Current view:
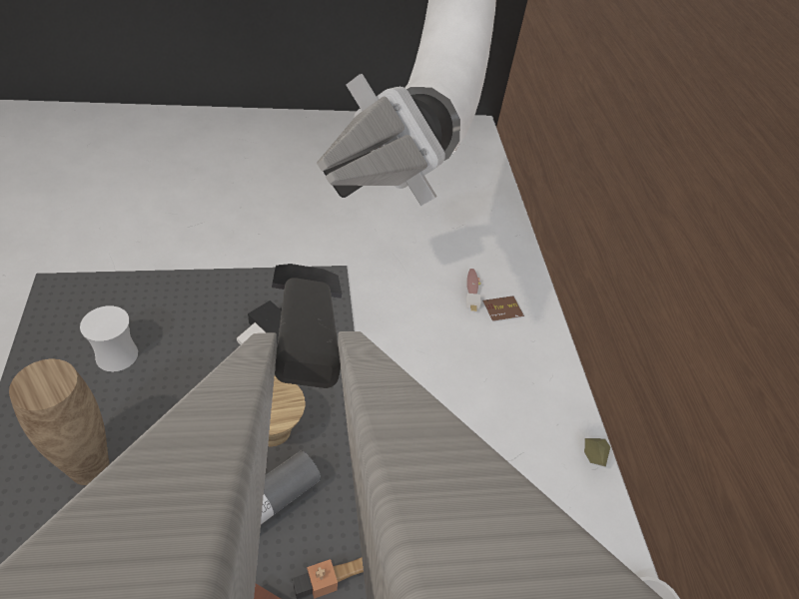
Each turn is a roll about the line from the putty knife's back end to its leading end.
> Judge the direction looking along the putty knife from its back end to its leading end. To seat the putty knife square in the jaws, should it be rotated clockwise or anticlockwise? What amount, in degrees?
anticlockwise, 9.7 deg

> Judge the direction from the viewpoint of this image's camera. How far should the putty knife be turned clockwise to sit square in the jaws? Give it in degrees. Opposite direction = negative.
-9.7

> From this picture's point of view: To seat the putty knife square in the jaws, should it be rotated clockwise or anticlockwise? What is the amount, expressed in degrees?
anticlockwise, 9.7 deg
